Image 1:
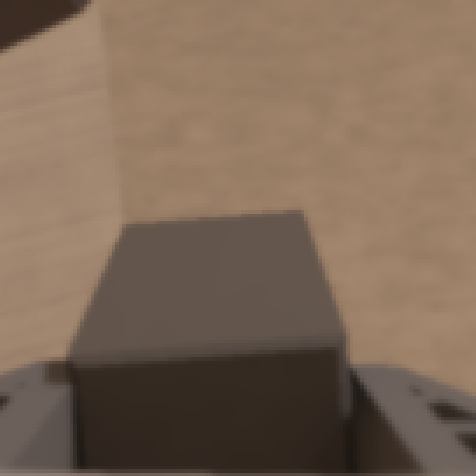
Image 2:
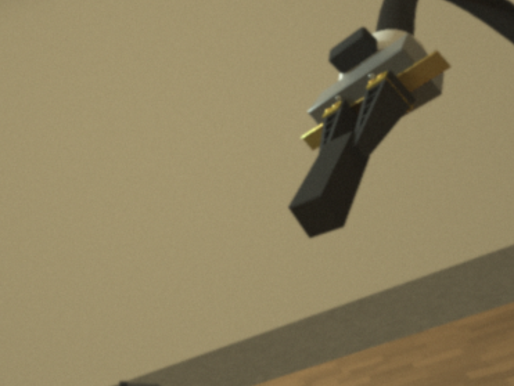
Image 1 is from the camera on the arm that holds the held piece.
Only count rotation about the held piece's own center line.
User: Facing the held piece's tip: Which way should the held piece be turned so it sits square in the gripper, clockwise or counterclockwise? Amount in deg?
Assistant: Counterclockwise, 5.6 degrees

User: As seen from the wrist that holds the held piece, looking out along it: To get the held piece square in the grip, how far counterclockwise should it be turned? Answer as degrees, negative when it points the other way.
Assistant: -5.6

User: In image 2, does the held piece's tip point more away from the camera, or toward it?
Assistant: Toward
